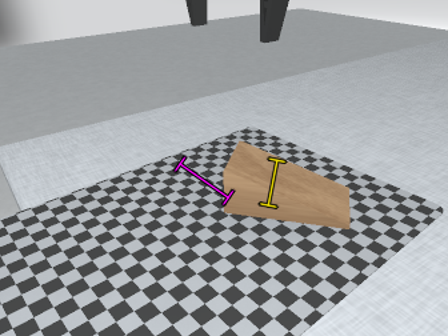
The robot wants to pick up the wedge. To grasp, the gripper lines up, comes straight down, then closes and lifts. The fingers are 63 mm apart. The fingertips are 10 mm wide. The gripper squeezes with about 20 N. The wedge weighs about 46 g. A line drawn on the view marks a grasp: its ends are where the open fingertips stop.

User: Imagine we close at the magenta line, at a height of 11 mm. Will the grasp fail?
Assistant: Yes
